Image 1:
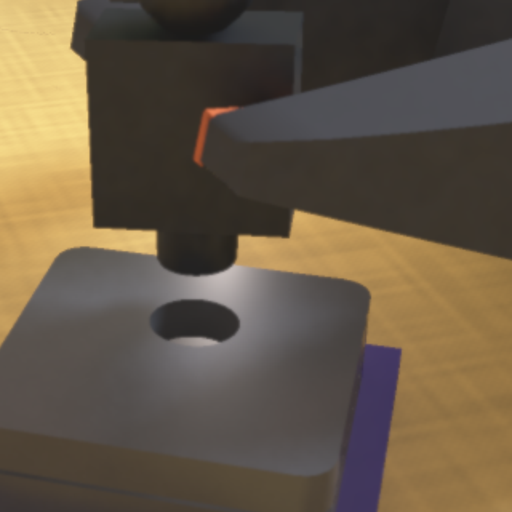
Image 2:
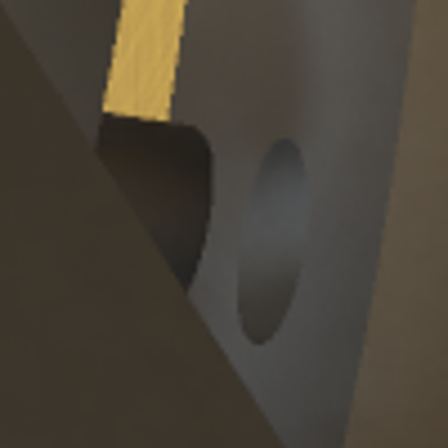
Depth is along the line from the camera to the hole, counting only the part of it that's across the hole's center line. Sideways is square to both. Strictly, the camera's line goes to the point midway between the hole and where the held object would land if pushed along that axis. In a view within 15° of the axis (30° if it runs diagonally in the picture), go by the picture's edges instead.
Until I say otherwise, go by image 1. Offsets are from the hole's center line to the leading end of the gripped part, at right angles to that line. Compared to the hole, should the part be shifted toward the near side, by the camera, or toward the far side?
Toward the near side, 5.0 mm.

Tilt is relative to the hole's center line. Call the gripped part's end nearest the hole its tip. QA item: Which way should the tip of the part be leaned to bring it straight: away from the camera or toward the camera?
The tip should be leaned 2° away from the camera.

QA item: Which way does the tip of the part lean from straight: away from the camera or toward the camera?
The tip leans 2° toward the camera.

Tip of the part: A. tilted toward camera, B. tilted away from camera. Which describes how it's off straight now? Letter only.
A

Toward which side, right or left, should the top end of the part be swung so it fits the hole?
right
